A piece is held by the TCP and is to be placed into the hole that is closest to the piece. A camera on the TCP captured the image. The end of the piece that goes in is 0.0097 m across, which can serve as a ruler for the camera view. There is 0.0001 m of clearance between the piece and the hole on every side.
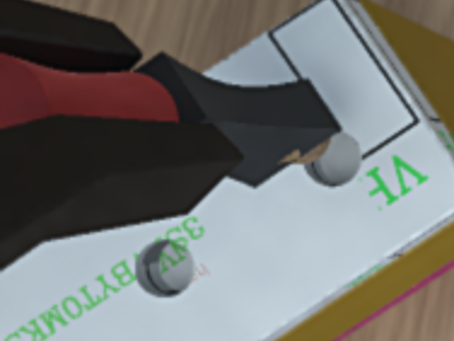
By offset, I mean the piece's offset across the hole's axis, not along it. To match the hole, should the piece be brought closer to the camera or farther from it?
Closer
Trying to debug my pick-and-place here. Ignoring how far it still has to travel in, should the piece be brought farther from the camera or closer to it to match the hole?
Closer
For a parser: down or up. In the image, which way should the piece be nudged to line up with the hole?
down
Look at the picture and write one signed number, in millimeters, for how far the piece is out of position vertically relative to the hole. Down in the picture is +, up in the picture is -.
-3.7 mm
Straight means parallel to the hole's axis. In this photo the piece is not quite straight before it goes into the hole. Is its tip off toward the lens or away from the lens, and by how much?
Toward the lens, 3°
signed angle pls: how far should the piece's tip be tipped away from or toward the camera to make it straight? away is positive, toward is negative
+3°
